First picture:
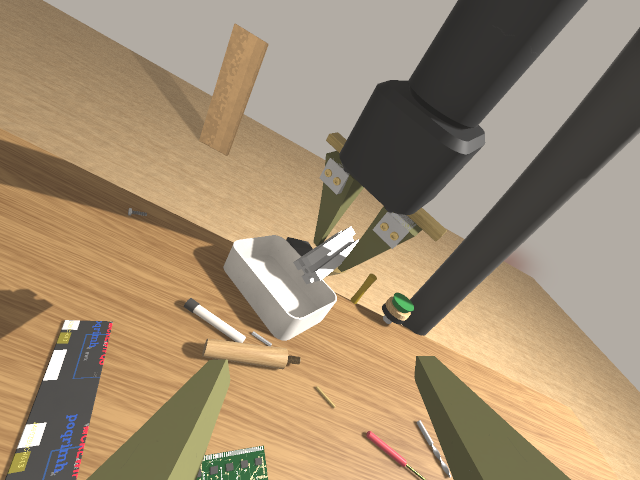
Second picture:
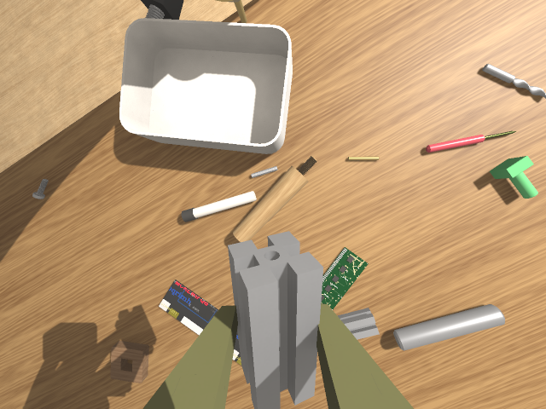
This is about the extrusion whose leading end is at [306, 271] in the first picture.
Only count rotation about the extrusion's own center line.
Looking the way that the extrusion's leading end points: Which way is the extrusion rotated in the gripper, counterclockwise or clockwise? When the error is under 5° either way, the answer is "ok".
Counterclockwise

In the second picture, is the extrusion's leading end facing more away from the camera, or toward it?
Away

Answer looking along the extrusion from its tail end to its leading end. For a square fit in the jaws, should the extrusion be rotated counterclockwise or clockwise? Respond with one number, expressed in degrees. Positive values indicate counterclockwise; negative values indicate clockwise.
-22.0

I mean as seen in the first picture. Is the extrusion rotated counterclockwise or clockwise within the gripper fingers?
Clockwise

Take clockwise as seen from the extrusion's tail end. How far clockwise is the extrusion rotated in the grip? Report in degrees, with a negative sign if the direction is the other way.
-22.0
